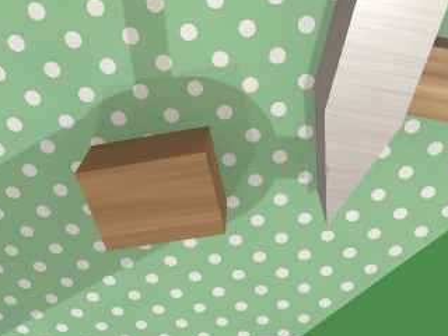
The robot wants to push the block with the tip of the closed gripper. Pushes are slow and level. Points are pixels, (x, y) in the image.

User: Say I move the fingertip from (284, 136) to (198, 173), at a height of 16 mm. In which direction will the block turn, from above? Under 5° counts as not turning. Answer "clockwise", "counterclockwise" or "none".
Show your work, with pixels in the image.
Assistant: In the image, it goes mostly left.
The center of mass is at (157, 189).
The push's line passes through the center of mass.
Pushing left, through the center of mass, slides it with almost no turn.
Answer: none
